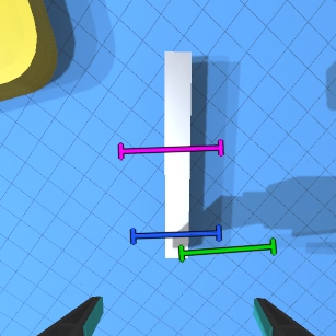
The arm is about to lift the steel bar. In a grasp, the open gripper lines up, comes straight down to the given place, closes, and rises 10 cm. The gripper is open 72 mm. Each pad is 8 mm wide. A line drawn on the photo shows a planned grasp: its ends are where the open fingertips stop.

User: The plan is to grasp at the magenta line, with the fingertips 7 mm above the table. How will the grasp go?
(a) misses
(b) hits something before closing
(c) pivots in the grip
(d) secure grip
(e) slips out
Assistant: d
